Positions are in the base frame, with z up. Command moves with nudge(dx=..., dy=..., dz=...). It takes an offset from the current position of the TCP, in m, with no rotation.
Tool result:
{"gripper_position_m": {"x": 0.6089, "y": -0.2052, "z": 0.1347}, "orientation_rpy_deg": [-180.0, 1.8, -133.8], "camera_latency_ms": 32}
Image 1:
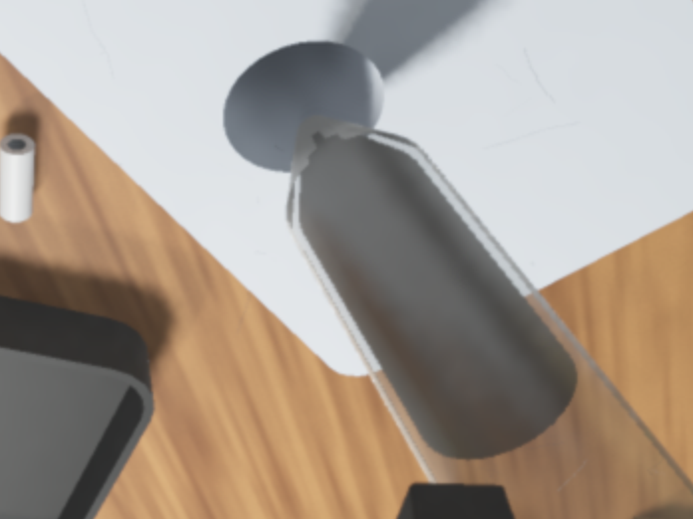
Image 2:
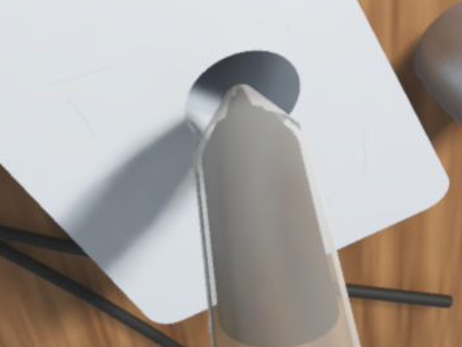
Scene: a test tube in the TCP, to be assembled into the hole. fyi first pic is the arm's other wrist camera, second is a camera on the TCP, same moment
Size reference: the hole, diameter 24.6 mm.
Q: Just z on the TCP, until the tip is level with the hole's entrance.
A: nudge(dx=0.0000, dy=0.0000, dz=-0.0019)
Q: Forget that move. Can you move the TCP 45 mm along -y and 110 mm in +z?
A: nudge(dx=0.0000, dy=-0.0450, dz=0.1100)
